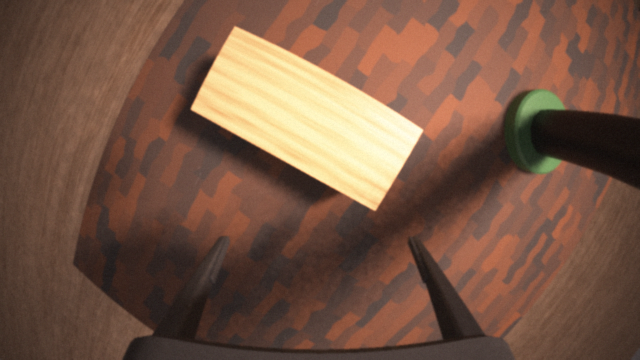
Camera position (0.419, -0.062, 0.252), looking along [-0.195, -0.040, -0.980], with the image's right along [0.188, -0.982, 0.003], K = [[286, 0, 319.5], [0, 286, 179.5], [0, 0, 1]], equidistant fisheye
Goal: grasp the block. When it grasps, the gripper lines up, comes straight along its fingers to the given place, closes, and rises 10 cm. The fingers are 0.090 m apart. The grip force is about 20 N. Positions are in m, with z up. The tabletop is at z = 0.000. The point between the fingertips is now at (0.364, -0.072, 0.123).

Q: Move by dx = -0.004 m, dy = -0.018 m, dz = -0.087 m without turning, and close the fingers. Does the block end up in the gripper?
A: No.

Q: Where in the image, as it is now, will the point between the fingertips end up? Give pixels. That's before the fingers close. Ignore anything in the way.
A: (341, 204)

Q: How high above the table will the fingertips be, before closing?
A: 0.037 m
